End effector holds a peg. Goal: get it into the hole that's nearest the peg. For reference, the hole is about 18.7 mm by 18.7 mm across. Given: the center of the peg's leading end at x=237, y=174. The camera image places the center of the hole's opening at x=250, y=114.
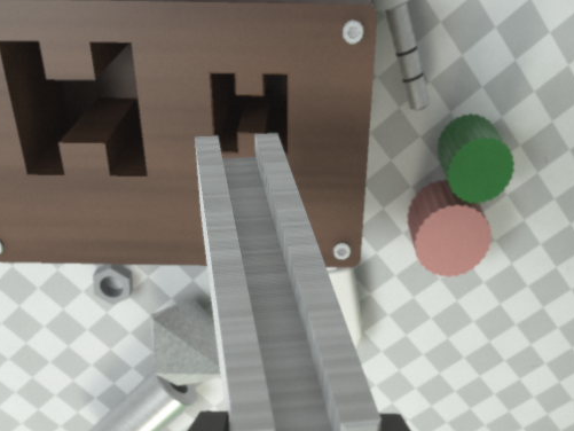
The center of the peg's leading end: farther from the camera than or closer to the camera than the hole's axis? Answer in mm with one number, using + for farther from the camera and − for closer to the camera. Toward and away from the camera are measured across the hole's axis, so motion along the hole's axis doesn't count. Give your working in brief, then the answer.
Tip at x=237, y=174, hole at x=250, y=114
Gap along the axis ≈ 29.1 mm
Pushed straight in, it lands at x=246, y=134
Its miss has a component of 20.4 px farther from the camera
Scale that way ≈ 4.07 px/mm
Offset = 20.4 / 4.07 = 5.0 mm
Answer: 5.0

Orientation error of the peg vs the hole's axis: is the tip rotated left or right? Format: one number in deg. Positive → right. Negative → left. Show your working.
Tip at x=237, y=174
50 mm back along its center line: x=264, y=291
If it were straight, that would be at x=215, y=277
The difference has a component of 51.2 px right
At about 5.88 px/mm, that's 51.2 / 5.88 = 8.7 mm
Its tail end leans asin(8.7 / 50) = 10° that way, so its tip points left
Answer: -10

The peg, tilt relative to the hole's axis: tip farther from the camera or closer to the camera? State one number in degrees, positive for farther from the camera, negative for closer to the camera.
-1

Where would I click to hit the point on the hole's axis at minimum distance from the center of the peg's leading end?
x=242, y=152

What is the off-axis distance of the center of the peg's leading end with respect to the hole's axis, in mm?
5.0 mm
